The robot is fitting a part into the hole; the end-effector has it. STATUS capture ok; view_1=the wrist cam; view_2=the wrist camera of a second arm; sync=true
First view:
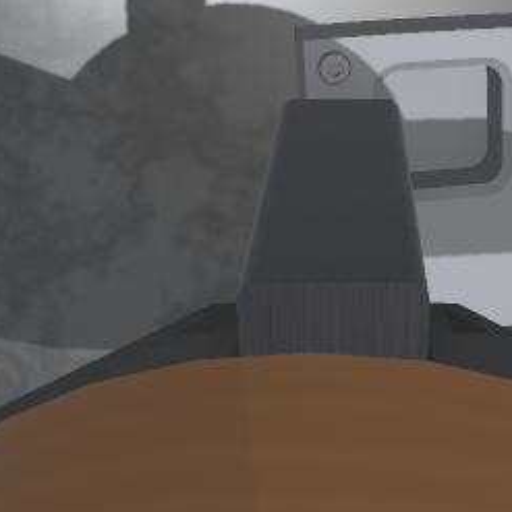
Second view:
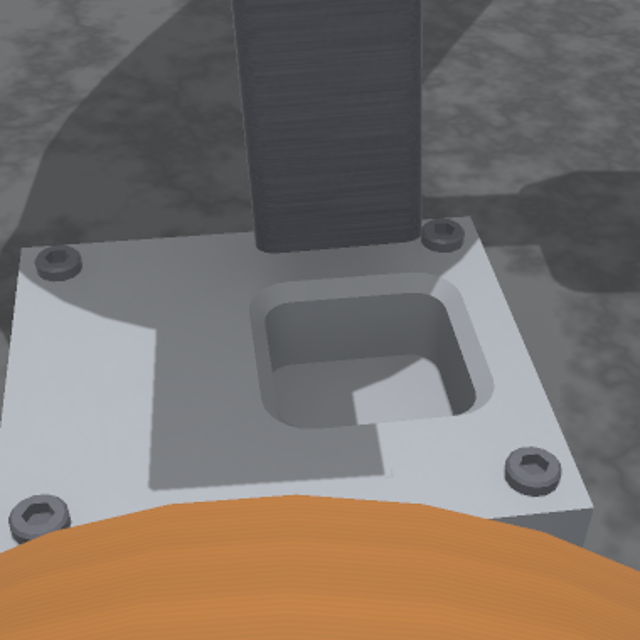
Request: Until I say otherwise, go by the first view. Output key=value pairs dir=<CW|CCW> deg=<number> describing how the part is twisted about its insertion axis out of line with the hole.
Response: dir=CW deg=3
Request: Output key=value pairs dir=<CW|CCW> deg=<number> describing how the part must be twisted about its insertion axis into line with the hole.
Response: dir=CCW deg=3
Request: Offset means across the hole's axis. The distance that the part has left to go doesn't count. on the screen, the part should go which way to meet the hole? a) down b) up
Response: b
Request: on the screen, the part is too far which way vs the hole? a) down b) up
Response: a
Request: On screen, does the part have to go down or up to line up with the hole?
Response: Up
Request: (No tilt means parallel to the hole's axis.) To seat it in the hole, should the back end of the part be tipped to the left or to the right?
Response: right
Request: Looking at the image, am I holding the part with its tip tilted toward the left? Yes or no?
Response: No
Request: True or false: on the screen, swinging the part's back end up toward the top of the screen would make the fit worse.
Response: False
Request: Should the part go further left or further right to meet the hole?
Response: right
